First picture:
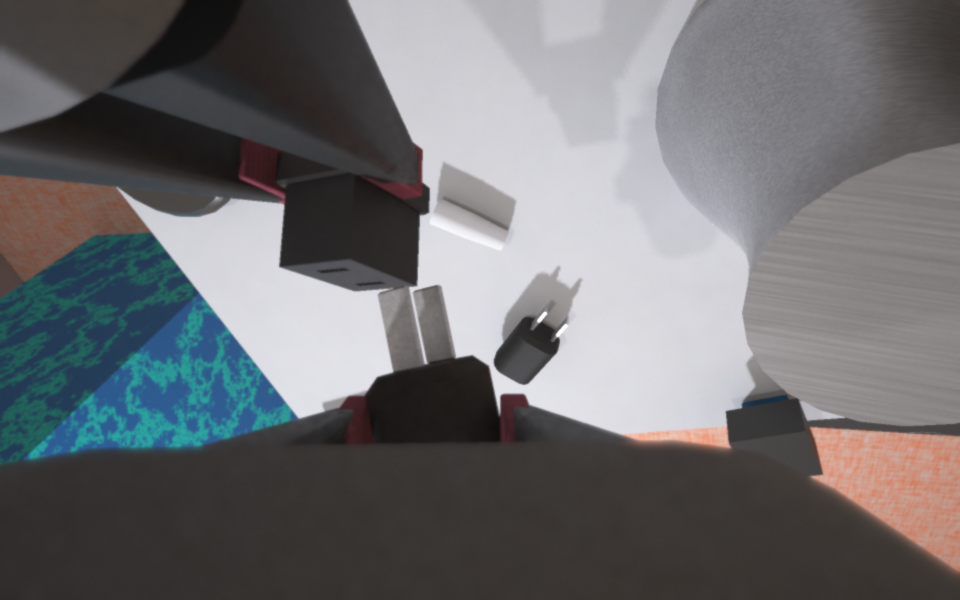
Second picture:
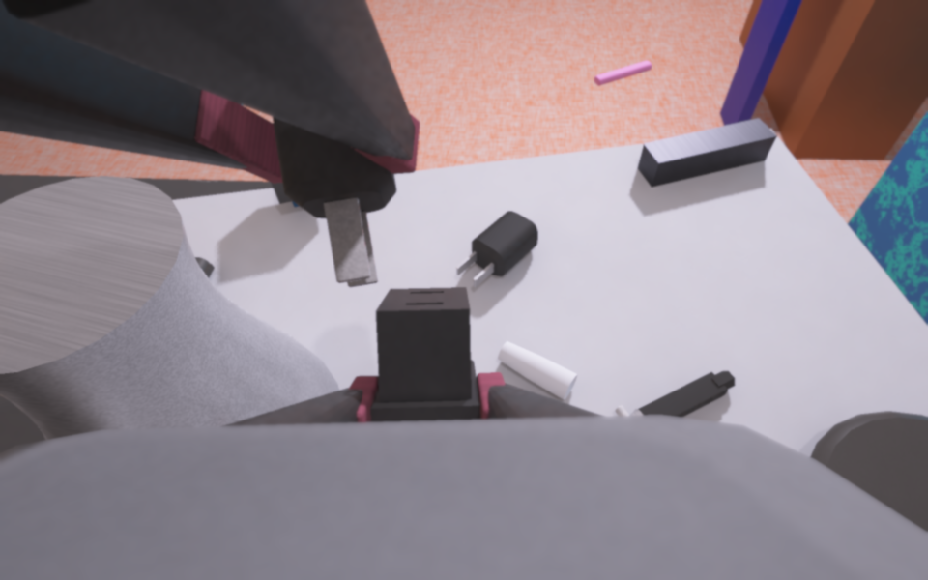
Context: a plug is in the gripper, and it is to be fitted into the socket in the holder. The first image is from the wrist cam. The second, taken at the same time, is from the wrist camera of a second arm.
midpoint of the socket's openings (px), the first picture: [352, 277]
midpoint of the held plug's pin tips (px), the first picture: [410, 288]
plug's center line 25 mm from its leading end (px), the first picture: [435, 411]
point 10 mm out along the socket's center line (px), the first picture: [349, 325]
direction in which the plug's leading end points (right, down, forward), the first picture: [-0.21, -0.98, 0.05]
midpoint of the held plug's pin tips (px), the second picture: [359, 283]
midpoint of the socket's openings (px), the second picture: [425, 297]
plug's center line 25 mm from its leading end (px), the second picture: [338, 161]
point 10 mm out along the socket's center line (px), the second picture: [424, 247]
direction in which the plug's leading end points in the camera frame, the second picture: [0.17, 0.98, -0.05]
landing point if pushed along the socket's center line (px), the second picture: [359, 298]
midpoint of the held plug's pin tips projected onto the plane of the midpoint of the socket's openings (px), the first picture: [411, 273]
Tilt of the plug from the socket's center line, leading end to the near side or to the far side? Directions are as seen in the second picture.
near side
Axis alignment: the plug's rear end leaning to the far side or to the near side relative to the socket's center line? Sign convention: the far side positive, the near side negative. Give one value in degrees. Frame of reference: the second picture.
13
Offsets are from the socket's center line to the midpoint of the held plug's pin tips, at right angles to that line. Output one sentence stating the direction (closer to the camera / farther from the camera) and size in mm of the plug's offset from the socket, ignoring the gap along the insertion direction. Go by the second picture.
The plug is 2.7 mm farther from the camera.
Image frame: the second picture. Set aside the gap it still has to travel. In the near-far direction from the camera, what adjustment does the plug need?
Move it nearer the camera.
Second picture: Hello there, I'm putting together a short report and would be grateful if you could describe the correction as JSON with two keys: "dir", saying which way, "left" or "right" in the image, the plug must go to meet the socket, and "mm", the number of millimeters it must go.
{"dir": "right", "mm": 13.0}
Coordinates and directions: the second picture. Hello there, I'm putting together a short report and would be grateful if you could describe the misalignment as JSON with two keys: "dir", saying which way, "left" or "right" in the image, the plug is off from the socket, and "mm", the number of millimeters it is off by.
{"dir": "left", "mm": 13.0}
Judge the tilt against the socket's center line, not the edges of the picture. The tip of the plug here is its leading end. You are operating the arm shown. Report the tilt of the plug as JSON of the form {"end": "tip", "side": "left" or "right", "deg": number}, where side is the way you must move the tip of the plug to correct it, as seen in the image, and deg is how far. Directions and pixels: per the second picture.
{"end": "tip", "side": "left", "deg": 7}
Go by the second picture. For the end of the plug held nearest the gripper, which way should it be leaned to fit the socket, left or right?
right
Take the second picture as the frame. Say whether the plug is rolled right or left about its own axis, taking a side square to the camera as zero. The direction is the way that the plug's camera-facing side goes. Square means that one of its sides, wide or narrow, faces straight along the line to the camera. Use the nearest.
left
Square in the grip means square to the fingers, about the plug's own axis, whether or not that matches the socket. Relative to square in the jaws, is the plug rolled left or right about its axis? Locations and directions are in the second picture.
right
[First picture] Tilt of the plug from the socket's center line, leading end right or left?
left
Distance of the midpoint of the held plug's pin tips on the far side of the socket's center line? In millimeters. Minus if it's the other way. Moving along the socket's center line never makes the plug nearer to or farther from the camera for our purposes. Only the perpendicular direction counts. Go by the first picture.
-6.4
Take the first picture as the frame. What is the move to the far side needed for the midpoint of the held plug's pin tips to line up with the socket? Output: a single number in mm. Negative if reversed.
6.4
